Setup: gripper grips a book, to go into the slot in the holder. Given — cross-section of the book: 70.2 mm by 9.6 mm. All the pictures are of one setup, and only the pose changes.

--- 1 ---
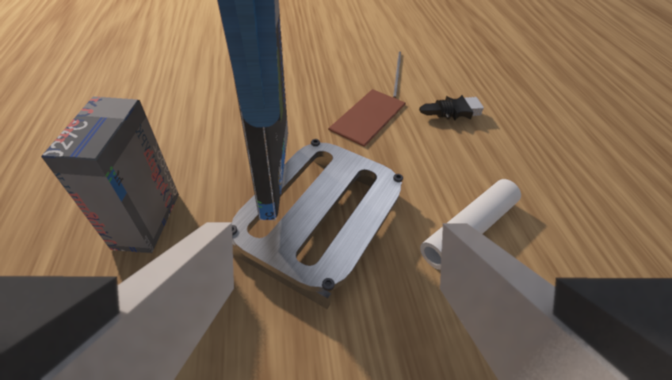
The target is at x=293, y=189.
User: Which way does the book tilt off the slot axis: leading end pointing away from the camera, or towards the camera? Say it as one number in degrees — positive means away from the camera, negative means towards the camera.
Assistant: -1

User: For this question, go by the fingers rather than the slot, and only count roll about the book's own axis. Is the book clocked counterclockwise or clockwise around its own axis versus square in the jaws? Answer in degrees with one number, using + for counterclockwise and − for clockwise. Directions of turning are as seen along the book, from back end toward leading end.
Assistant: -6

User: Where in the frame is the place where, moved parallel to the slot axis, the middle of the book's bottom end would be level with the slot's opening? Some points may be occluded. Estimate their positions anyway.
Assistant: x=276, y=182

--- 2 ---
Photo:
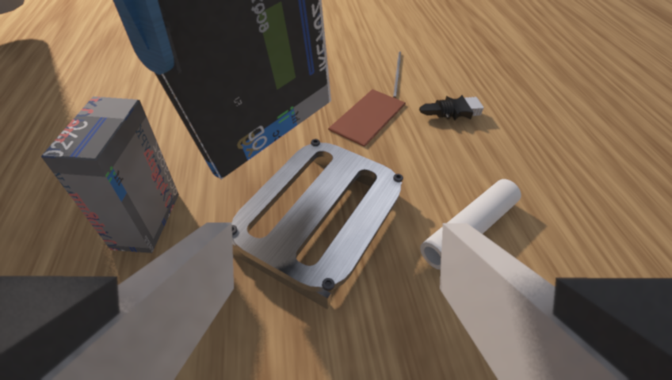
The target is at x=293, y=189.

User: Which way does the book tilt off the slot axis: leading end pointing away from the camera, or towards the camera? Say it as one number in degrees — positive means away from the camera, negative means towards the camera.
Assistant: 8

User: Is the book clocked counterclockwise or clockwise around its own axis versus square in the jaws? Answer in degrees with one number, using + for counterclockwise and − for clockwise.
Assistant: -16

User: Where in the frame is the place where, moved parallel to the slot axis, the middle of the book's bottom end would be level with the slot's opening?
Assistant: x=279, y=183

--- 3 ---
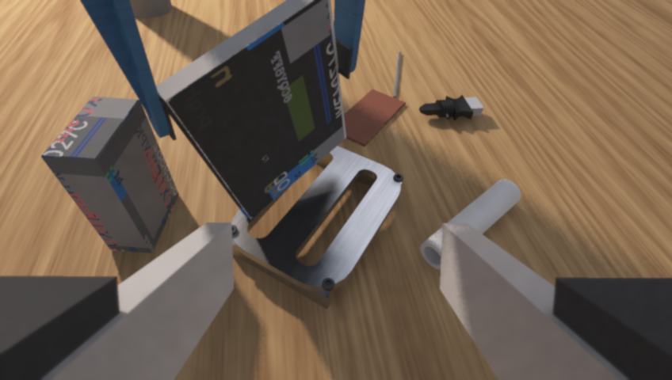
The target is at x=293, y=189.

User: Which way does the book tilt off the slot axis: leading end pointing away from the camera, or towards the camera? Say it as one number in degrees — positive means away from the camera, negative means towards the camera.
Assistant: 12

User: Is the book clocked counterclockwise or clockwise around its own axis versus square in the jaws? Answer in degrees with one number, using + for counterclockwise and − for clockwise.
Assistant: 7

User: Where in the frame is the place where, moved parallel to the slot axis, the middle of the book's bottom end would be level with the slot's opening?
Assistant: x=296, y=185

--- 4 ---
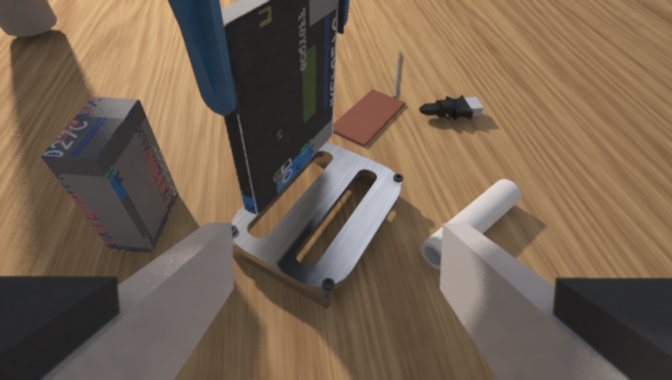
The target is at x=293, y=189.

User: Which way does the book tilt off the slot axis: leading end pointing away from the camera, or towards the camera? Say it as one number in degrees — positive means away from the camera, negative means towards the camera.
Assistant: 0

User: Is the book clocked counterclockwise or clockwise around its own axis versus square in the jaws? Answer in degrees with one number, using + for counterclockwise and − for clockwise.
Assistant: 0

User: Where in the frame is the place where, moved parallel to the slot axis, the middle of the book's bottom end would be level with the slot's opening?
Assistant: x=293, y=189

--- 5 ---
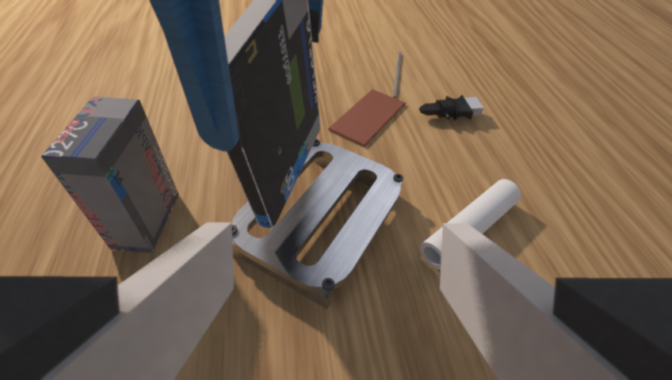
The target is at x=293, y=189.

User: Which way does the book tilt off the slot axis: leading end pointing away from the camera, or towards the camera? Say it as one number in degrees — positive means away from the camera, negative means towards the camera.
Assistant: 7

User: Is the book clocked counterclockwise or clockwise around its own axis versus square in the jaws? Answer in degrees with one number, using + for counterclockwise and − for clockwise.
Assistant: 0

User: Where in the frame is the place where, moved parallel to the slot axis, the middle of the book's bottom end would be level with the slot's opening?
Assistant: x=293, y=189

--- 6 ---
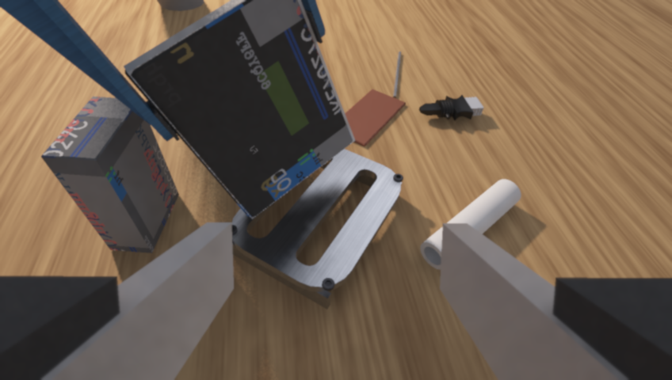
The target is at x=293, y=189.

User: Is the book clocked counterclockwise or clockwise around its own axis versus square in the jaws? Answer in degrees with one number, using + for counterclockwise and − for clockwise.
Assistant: 0

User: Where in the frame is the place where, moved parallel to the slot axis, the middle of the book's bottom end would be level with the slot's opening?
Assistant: x=301, y=189

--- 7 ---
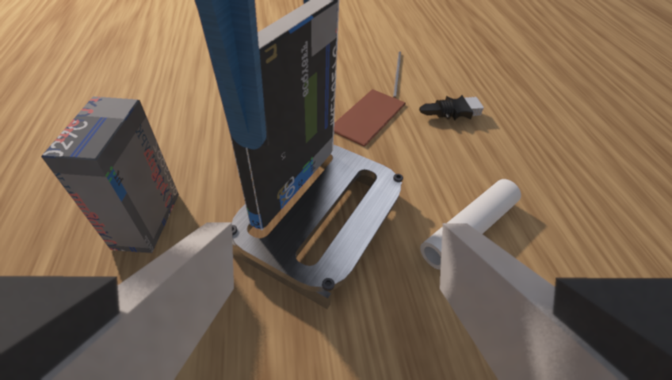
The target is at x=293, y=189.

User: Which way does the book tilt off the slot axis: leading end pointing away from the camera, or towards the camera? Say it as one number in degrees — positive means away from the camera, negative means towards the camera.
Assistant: 0

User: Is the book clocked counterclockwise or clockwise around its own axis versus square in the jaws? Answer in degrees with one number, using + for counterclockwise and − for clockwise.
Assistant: -12

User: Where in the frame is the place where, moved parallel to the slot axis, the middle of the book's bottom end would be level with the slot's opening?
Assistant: x=295, y=188

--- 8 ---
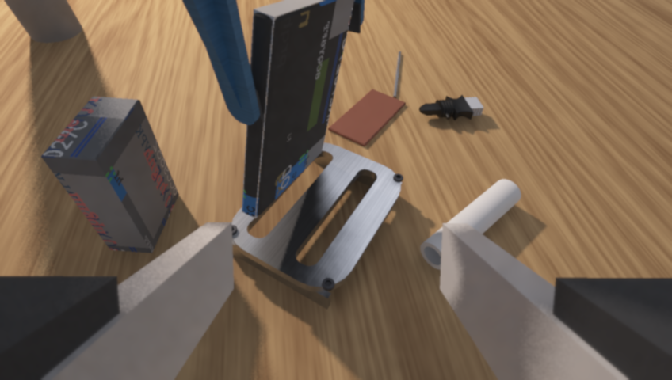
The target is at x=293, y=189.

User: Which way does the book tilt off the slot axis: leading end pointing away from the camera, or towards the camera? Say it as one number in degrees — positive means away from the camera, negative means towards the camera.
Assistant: -7

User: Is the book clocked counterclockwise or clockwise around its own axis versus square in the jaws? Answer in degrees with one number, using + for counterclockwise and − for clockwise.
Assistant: 4

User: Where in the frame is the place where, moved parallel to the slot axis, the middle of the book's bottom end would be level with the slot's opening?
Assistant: x=287, y=192
